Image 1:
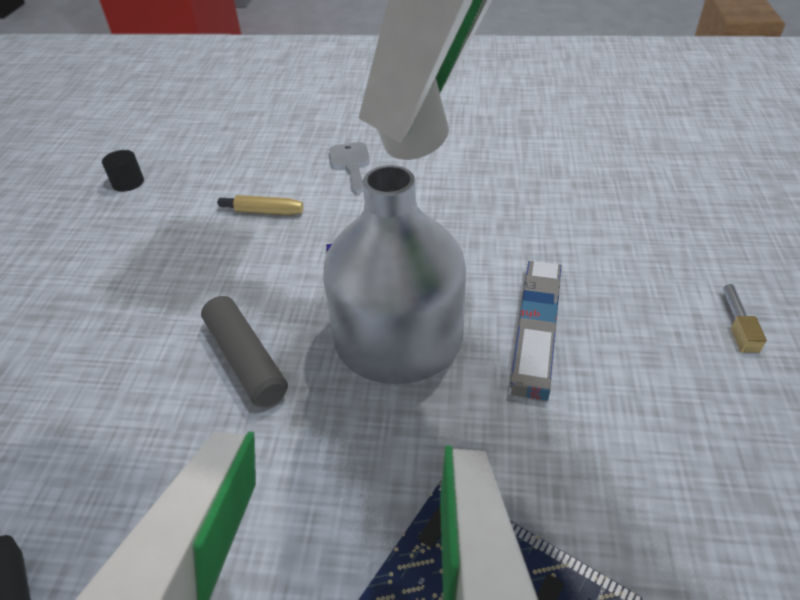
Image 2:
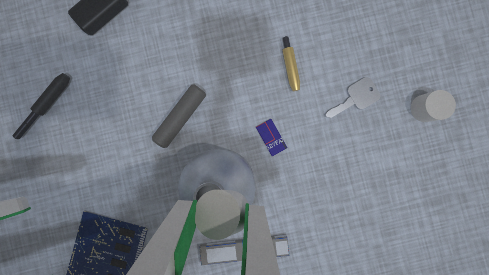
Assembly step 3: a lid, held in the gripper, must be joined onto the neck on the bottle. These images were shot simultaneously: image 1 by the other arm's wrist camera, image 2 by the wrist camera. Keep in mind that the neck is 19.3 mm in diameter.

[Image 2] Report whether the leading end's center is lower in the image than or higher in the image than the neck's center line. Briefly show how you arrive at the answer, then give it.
Leading end at (229, 212), neck at (208, 198)
Gap along the axis ≈ 10.8 mm
Pushed straight on, it lands at (231, 208)
Its miss has a component of 9.7 px down in the image
Scale that way ≈ 1.64 px/mm
Offset = 9.7 / 1.64 = 5.9 mm
Final answer: lower
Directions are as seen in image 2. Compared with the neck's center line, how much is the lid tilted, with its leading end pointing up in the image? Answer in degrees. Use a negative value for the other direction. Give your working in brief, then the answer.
Leading end at (229, 212)
20 mm back along its center line: (218, 213)
If it were straight, that would be at (227, 220)
The difference has a component of 6.4 px up in the image
At about 1.98 px/mm, that's 6.4 / 1.98 = 3.2 mm
Its rear end leans asin(3.2 / 20) = 9° that way, so its leading end points down in the image
Final answer: -9
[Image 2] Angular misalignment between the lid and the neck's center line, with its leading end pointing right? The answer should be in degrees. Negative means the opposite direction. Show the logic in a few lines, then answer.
Leading end at (229, 212)
20 mm back along its center line: (218, 213)
If it were straight, that would be at (227, 220)
The difference has a component of 9.2 px left
At about 1.96 px/mm, that's 9.2 / 1.96 = 4.7 mm
Its rear end leans asin(4.7 / 20) = 14° that way, so its leading end points right
Final answer: 14
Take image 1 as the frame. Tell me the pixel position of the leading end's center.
(415, 136)
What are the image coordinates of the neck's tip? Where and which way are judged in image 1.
(388, 179)
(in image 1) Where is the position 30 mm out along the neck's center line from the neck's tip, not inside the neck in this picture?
(384, 102)
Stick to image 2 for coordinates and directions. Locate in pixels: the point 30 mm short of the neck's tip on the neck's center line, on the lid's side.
(200, 208)
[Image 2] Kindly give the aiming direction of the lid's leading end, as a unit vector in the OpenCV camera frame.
[0.25, 0.19, 0.95]
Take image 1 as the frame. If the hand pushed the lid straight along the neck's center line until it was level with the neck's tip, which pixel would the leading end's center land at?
(416, 161)
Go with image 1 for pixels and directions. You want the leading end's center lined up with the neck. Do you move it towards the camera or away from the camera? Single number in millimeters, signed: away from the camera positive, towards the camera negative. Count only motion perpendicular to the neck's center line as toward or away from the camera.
-10.6
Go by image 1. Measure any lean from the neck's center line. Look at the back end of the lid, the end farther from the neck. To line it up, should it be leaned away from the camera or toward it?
Away
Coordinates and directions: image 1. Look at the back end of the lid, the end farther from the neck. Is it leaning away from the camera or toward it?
Toward it
